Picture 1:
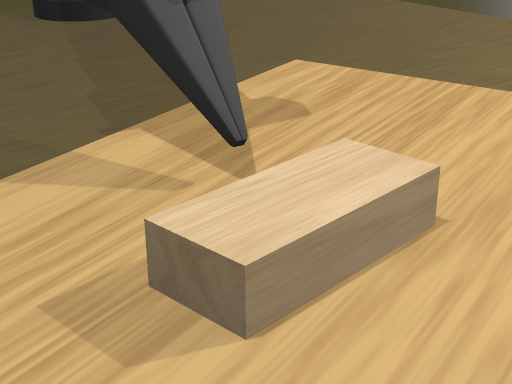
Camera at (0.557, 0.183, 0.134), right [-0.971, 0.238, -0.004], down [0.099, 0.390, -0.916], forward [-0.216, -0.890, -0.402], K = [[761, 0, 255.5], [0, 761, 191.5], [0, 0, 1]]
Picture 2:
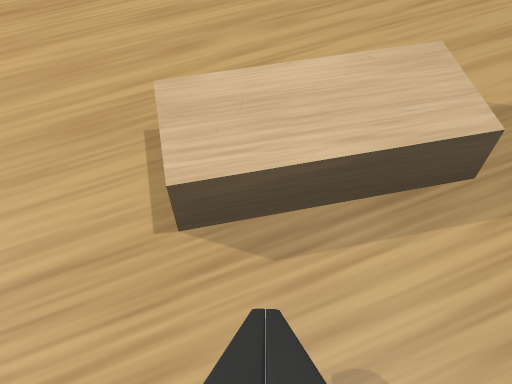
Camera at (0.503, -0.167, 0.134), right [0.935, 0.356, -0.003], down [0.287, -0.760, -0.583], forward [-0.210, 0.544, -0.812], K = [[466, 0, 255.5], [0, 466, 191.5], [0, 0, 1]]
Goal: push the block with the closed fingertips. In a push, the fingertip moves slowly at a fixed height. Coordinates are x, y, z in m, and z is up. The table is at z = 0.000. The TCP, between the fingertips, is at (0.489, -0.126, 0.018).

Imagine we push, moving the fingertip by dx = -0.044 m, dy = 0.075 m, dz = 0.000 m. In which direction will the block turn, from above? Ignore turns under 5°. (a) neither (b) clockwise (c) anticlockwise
b

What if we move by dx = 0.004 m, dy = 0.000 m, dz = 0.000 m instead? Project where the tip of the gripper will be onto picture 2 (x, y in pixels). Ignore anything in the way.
(278, 322)
